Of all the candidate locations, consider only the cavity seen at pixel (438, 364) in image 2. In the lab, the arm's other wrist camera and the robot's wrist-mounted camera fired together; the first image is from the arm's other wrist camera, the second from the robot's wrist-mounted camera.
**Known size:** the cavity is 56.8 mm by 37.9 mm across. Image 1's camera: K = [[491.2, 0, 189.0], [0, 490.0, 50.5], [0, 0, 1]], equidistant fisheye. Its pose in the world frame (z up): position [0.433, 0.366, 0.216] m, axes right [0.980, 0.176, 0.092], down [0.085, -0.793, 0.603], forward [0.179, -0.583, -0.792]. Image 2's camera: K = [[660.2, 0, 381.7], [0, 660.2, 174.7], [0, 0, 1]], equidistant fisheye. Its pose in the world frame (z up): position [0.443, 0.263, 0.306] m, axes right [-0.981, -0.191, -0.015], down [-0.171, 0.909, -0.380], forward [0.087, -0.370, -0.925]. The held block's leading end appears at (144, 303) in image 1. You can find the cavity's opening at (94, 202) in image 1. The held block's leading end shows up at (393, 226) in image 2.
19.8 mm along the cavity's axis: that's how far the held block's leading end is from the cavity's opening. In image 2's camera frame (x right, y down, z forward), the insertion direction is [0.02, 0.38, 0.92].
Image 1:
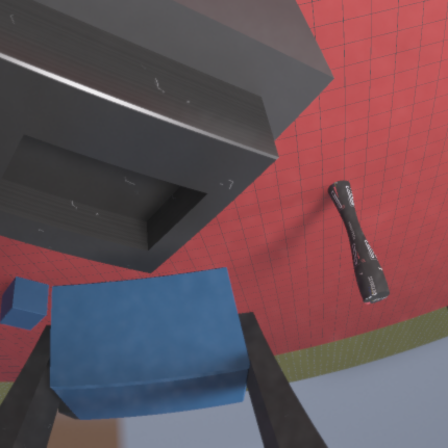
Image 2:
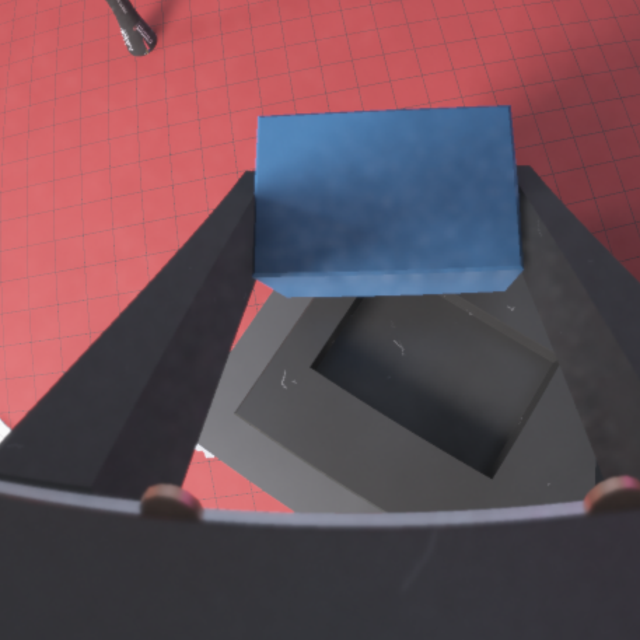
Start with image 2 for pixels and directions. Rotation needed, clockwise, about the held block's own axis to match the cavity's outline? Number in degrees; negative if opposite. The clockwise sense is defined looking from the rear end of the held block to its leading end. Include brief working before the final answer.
Across its leading end, its midline runs from (290, 229) to (497, 223)
Matched to the cavity, that would run from (308, 175) to (483, 280)
So it's rolled about 33° anticlockwise
Final answer: 33
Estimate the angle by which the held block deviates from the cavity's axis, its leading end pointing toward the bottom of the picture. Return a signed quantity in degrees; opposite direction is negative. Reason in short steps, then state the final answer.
Leading end at (393, 226)
30 mm back along its center line: (385, 194)
If it were straight, that would be at (393, 182)
The difference has a component of 11.9 px toward the bottom of the picture
At about 4.55 px/mm, that's 11.9 / 4.55 = 2.6 mm
Its rear end leans asin(2.6 / 30) = 5° that way, so its leading end points toward the top of the picture
Final answer: -5
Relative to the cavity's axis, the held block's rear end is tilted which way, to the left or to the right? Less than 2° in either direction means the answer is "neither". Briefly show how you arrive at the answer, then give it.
Leading end at (393, 226)
30 mm back along its center line: (385, 194)
If it were straight, that would be at (393, 182)
The difference has a component of 7.8 px to the left
At about 4.88 px/mm, that's 7.8 / 4.88 = 1.6 mm
Its rear end leans asin(1.6 / 30) = 3° that way, so its leading end points to the right
Final answer: left
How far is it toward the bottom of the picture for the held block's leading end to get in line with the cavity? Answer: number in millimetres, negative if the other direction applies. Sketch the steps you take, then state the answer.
Leading end at (393, 226), cavity at (438, 364)
Gap along the axis ≈ 19.8 mm
Pushed straight in, it lands at (393, 248)
Its miss has a component of 116.6 px toward the top of the picture
Scale that way ≈ 3.62 px/mm
Offset = 116.6 / 3.62 = 32.2 mm
Final answer: 32.2
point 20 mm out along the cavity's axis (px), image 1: (92, 260)
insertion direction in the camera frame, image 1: [-0.09, -0.60, 0.79]
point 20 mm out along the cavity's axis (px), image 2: (443, 356)
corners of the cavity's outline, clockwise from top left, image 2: (386, 252), (563, 357), (492, 479), (309, 367)
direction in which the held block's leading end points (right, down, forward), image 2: [0.07, 0.30, 0.95]
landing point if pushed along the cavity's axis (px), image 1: (142, 252)
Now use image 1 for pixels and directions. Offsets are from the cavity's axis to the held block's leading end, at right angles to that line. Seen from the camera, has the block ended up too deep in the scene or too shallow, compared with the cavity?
Too deep
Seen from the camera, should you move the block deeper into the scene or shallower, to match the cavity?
Shallower
